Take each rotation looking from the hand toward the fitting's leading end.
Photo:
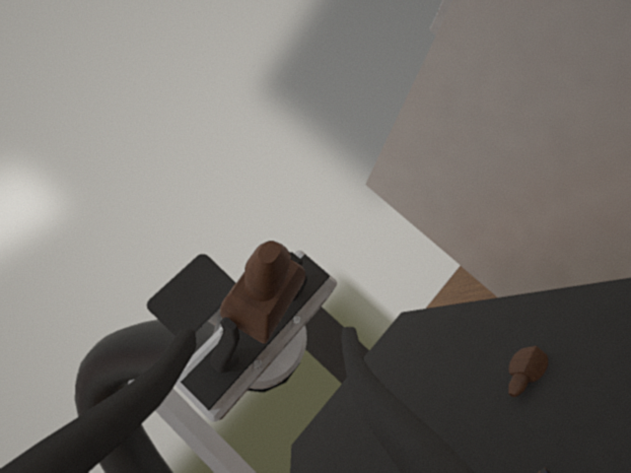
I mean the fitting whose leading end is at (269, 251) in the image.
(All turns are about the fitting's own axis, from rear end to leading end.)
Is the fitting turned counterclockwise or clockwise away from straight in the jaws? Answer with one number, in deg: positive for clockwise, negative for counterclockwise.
12
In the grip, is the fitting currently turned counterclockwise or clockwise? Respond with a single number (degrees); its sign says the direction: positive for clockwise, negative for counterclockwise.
12
